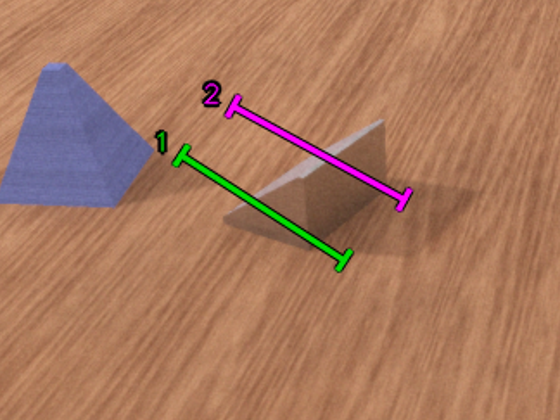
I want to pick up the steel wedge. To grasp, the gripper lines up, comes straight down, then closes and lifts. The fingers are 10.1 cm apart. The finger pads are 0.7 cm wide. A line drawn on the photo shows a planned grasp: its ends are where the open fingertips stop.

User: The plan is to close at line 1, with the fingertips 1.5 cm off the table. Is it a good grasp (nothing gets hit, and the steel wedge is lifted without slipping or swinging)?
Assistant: No
